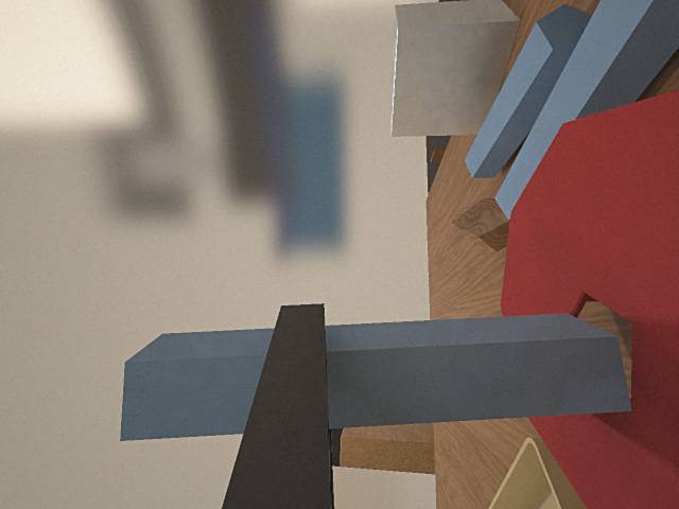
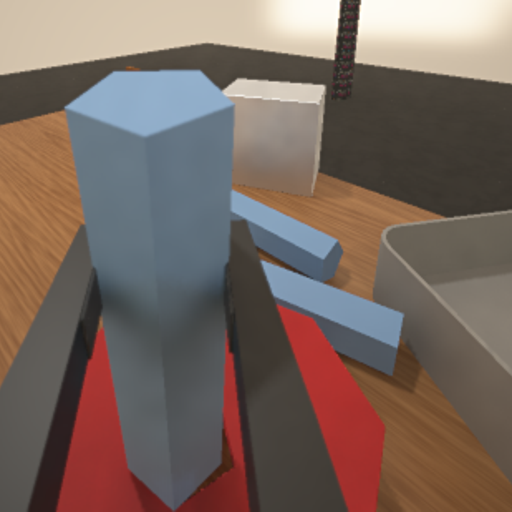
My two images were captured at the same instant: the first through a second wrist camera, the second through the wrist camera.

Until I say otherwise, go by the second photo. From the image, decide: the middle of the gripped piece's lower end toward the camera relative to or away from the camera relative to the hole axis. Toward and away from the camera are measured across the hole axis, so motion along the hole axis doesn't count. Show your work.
The second photo: leading end at (175, 447), hole at (188, 442)
The first photo: leading end at (586, 364), hole at (593, 347)
Let g be the gap along the axis, d the offset away from the second photo's camera, and s the offset to the right in the second photo
s ≈ -4.6 mm
In the second photo it looks -1.0 mm out along the axis: 0.53 g + 0.85 d + 0.02 s = -1.0
In the first photo it looks 2.4 mm out along the axis: 0.85 g + 0.42 d - 0.32 s = 2.4
Solving: g = 2.3 mm, d = -2.5 mm
So: toward

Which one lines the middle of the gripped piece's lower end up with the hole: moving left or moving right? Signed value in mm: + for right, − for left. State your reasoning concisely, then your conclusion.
Leading end at (175, 447), hole at (188, 442)
Gap along the axis ≈ 2.4 mm
Pushed straight in, it lands at (175, 452)
Its miss has a component of 13.4 px left
Scale that way ≈ 2.94 px/mm
Offset = 13.4 / 2.94 = 4.6 mm
So: 4.6

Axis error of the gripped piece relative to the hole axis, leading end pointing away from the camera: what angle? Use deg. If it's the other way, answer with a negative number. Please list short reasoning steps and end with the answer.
If it were straight, the gripped piece would be seen about 31° from end-on
It's seen about 23° from end-on
Its tail end leans 31 - 23 = 8° toward the camera, so its leading end points away from the camera
So: 8

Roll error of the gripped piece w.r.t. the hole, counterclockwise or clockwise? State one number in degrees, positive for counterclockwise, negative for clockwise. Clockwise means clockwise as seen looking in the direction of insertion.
9
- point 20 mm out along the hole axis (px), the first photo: (524, 344)
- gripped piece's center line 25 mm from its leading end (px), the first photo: (504, 369)
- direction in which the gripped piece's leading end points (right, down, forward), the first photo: [1.00, -0.04, 0.03]
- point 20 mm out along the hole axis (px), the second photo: (186, 400)
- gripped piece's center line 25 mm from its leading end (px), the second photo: (172, 405)
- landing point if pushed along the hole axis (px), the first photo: (594, 364)
